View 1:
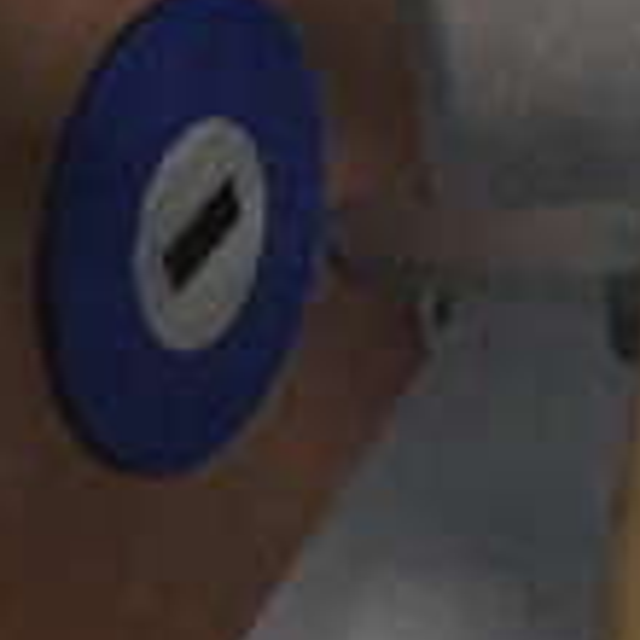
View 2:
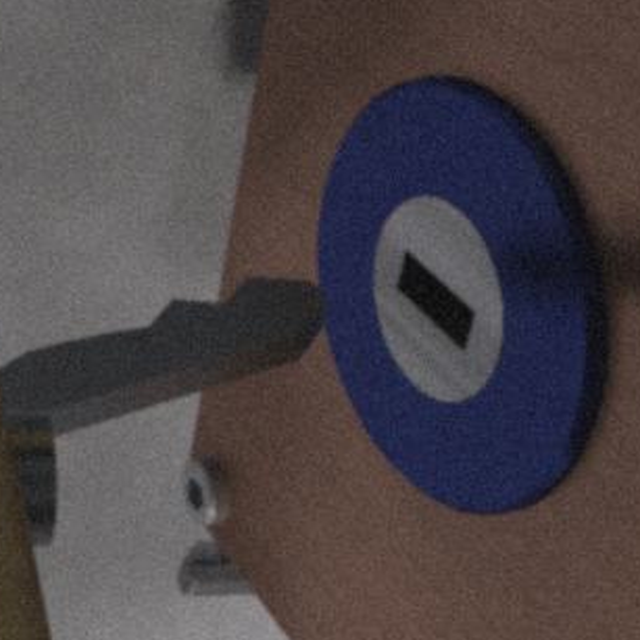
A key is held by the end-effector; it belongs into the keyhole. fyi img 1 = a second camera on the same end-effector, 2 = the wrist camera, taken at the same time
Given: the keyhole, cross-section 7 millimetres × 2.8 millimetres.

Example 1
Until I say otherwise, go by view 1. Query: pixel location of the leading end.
(327, 231)

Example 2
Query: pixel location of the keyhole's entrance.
(202, 235)

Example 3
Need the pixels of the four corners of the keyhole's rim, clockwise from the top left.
(230, 173), (241, 216), (174, 298), (161, 255)

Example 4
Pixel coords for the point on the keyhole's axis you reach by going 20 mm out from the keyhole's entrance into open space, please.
(543, 305)

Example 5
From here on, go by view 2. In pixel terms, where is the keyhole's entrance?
(435, 299)

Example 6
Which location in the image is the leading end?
(317, 302)

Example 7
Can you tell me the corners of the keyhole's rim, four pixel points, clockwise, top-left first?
(406, 248), (476, 312), (465, 352), (396, 287)

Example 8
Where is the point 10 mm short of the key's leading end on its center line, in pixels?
(163, 350)

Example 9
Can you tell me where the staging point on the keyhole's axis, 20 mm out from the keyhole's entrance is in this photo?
(129, 357)

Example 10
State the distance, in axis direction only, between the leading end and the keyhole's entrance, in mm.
7

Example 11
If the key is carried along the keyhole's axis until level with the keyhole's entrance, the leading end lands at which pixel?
(415, 284)

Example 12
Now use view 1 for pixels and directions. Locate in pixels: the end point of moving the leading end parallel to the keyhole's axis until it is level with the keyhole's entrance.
(220, 209)

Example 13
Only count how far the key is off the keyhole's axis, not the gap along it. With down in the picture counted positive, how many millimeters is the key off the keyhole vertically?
-2 mm

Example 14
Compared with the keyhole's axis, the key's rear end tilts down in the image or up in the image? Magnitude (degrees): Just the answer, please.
6.2 degrees up

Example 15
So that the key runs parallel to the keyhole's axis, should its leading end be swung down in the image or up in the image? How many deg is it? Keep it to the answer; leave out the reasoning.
6.2 degrees up

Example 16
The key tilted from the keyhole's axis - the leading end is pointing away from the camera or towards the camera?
away

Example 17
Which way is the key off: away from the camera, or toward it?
away

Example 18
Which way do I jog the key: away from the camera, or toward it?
toward

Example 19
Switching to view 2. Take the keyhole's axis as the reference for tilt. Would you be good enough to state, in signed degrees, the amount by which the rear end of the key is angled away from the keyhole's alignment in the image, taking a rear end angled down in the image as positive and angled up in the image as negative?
+6.2°

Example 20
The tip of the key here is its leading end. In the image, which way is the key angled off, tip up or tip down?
Tip up
